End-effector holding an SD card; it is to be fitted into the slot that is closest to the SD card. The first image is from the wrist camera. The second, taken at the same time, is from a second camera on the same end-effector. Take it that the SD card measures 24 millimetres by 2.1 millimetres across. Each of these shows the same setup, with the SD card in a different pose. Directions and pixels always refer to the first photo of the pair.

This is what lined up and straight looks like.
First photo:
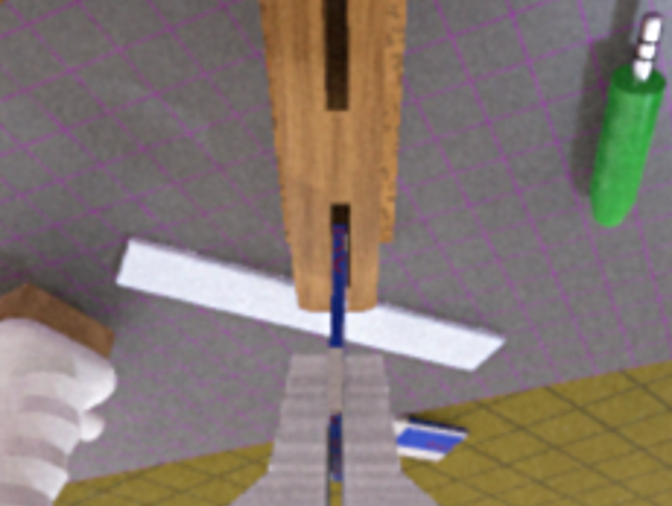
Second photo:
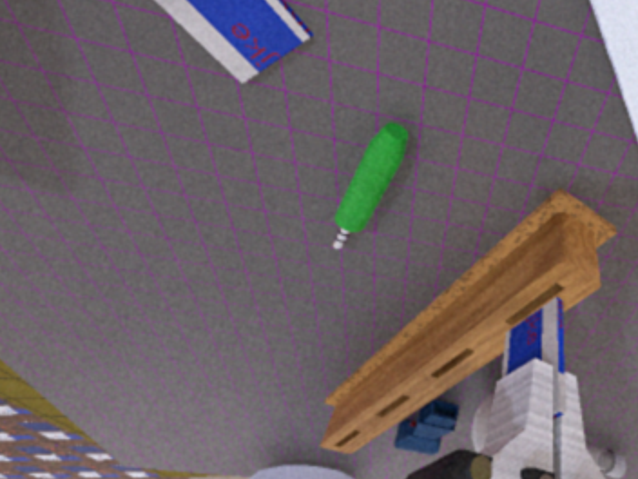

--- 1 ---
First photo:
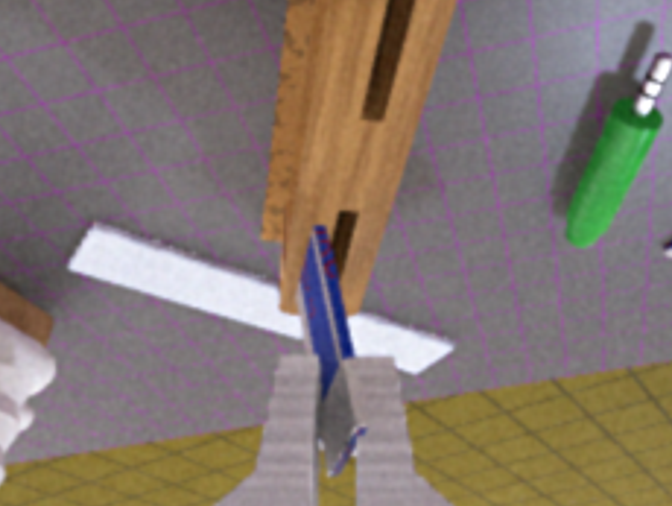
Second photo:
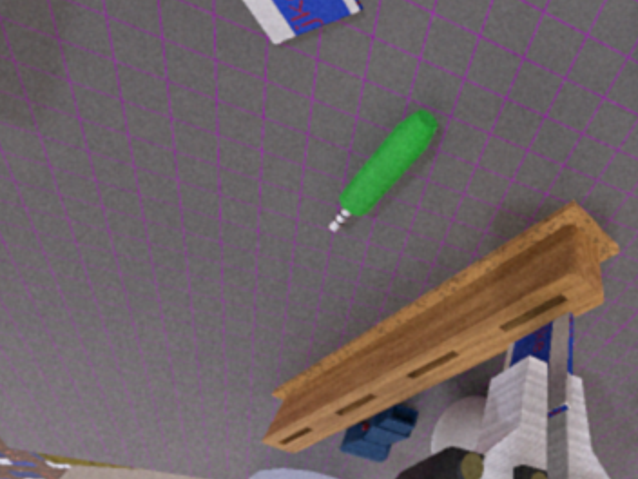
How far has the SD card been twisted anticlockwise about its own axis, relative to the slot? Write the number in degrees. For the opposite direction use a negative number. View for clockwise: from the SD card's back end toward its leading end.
-1

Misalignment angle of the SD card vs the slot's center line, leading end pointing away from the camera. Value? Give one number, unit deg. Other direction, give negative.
-6

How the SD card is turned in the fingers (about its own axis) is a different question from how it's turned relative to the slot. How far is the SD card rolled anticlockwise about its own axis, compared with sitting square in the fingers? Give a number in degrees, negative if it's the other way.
-11

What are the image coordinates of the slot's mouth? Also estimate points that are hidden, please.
(338, 255)

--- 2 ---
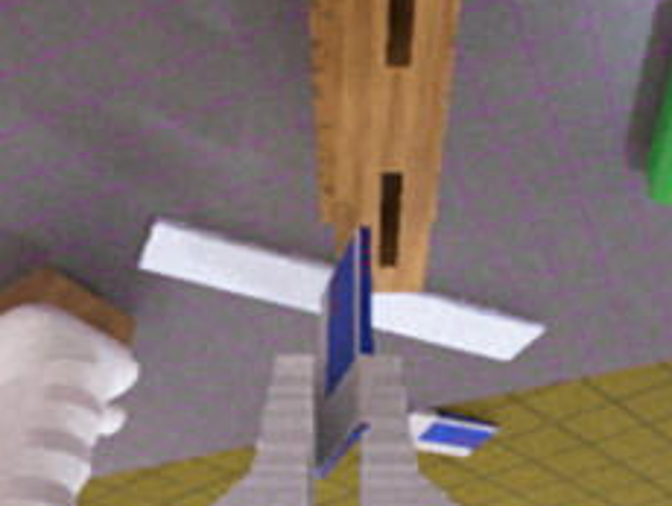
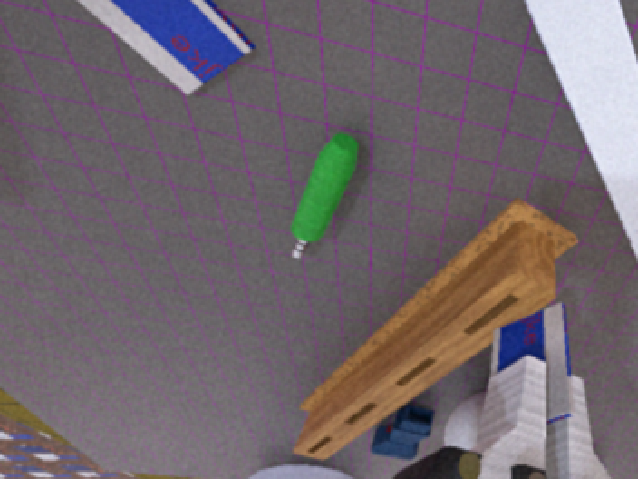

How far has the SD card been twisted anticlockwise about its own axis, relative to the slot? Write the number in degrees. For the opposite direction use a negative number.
-18

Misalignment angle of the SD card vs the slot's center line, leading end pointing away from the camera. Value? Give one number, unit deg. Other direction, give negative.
-3

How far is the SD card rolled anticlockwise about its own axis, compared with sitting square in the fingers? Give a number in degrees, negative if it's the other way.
-18

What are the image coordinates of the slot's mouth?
(390, 223)

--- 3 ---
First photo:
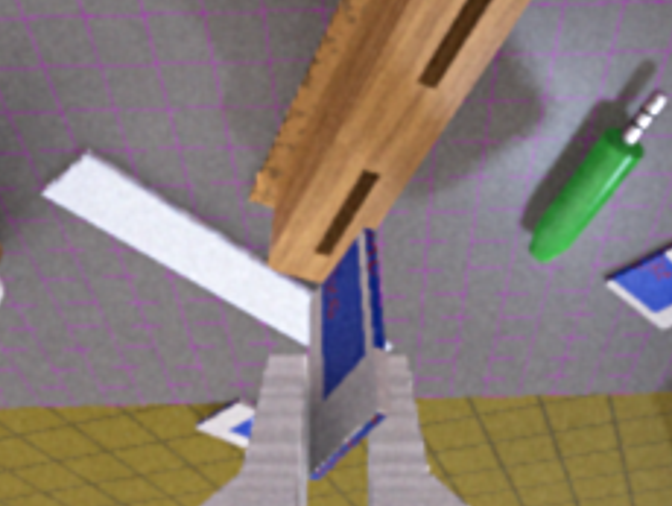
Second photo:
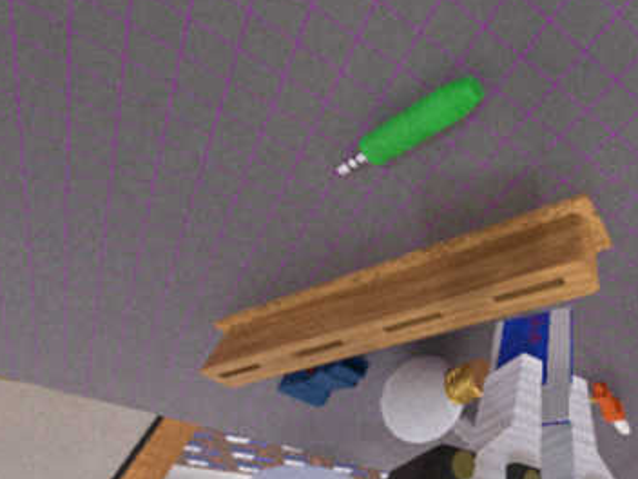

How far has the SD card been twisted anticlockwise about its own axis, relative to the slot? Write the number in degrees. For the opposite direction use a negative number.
-3

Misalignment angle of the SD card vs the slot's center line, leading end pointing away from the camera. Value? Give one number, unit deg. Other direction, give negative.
-1

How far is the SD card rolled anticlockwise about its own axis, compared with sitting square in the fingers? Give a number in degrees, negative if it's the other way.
-26

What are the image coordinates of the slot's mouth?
(345, 215)

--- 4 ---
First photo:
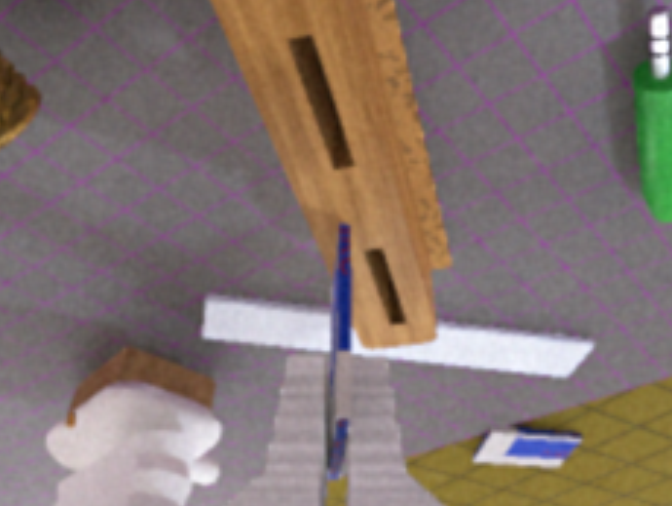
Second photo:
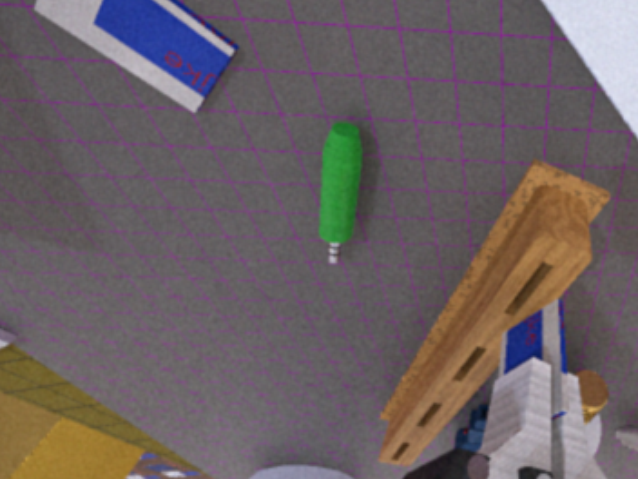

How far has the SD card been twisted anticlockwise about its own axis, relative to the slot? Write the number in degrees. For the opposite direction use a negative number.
-18

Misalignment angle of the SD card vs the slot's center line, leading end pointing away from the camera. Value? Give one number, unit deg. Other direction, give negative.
-2

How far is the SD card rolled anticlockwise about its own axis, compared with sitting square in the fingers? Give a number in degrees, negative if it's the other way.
-5

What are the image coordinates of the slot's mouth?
(386, 289)

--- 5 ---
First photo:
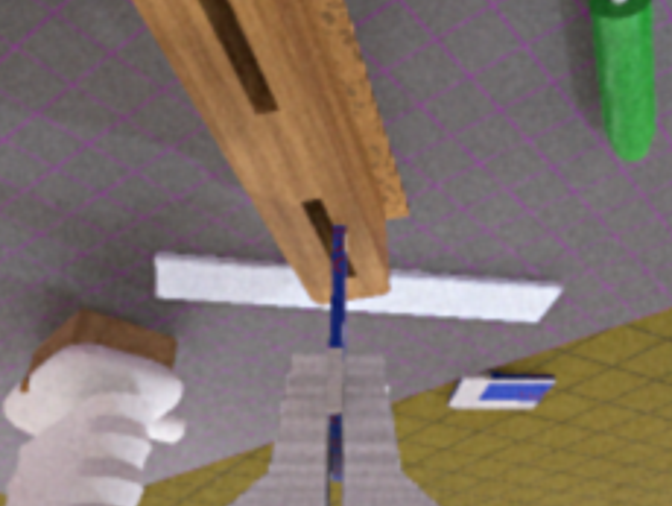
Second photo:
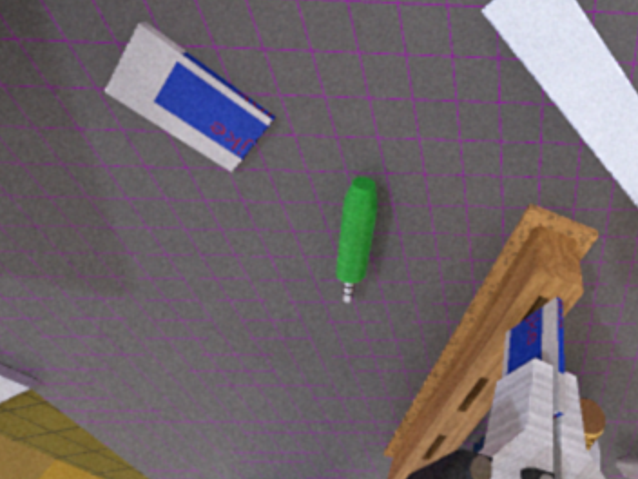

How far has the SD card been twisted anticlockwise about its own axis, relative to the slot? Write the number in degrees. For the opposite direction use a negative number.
-14

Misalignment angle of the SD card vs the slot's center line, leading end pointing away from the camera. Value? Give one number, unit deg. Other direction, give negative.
4

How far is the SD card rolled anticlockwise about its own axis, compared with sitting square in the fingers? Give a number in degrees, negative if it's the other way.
0

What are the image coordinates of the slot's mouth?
(331, 242)
